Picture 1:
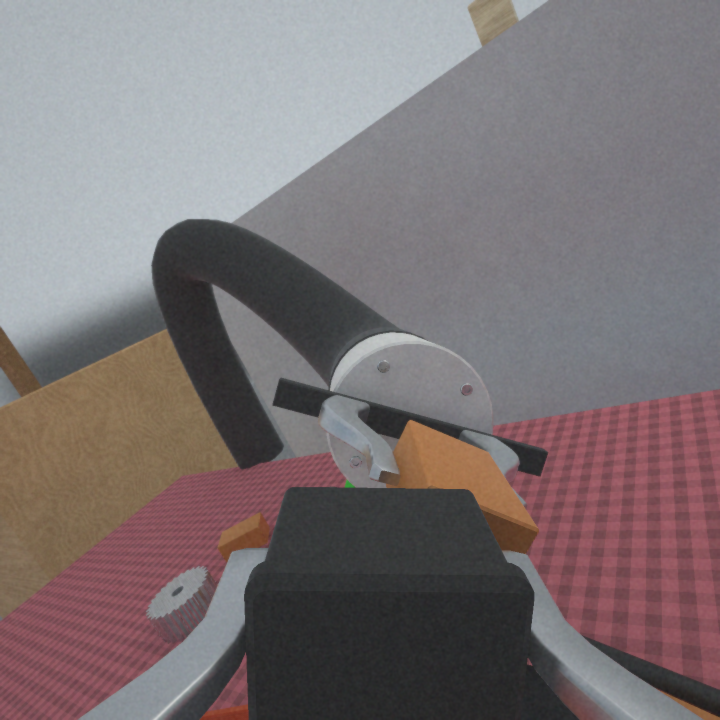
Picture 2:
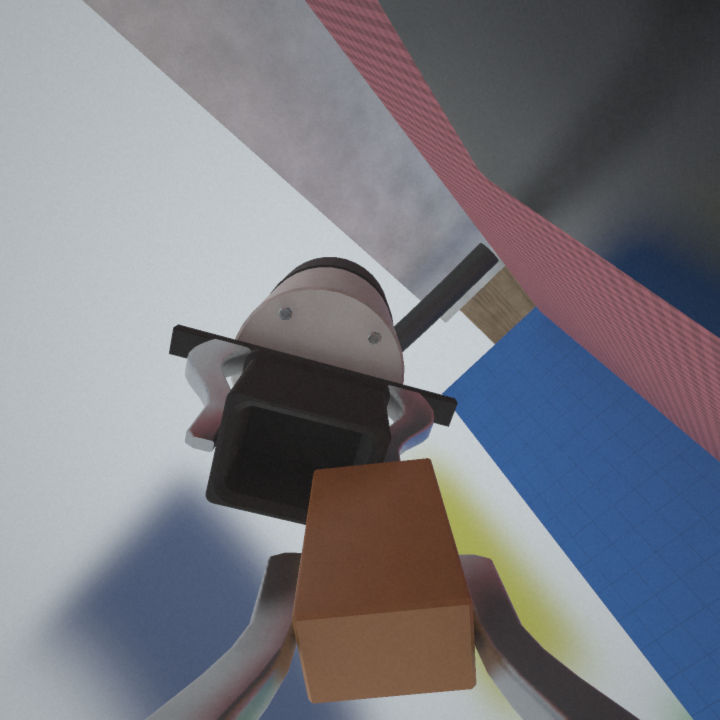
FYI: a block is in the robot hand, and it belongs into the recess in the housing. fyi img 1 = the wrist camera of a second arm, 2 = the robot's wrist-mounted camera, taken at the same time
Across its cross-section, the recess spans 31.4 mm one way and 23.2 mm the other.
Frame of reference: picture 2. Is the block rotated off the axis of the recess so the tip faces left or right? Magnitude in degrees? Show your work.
Tip at (376, 496)
30 mm back along its center line: (383, 604)
If it were straight, that would be at (383, 601)
The difference has a component of 0.3 px right
At about 5.96 px/mm, that's 0.3 / 5.96 = 0.1 mm
Its back end leans asin(0.1 / 30) = 0° that way
Final answer: 0°
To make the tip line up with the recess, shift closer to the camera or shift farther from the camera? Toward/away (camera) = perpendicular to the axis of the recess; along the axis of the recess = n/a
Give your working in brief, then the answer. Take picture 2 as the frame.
Tip at (376, 496), recess at (296, 468)
Gap along the axis ≈ 3.0 mm
Pushed straight in, it lands at (375, 489)
Its miss has a component of 16.1 px farther from the camera
Scale that way ≈ 3.76 px/mm
Offset = 16.1 / 3.76 = 4.3 mm
Final answer: Closer
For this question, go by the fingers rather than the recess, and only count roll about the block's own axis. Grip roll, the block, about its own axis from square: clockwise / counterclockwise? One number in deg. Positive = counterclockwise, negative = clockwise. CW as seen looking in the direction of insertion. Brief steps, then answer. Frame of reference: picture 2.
Across its tip, its midline runs from (321, 502) to (430, 491)
Square in the fingers, that would run from (321, 496) to (430, 497)
So it's rolled about 8° counterclockwise
Final answer: 8
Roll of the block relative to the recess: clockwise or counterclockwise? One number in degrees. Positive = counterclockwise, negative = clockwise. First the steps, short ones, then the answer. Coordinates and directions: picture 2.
Across its tip, its midline runs from (321, 502) to (430, 491)
Matched to the recess, that would run from (323, 484) to (427, 509)
So it's rolled about 23° counterclockwise
Final answer: 23
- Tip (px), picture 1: (467, 543)
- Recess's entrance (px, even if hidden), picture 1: (377, 553)
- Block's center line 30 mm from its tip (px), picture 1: (441, 476)
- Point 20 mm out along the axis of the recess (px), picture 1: (373, 503)
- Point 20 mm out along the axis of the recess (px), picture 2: (283, 523)
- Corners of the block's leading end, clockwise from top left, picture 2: (316, 470), (428, 459), (432, 521), (326, 532)
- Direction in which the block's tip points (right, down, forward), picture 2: [-0.01, -0.32, 0.95]
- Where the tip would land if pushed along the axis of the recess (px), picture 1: (470, 552)
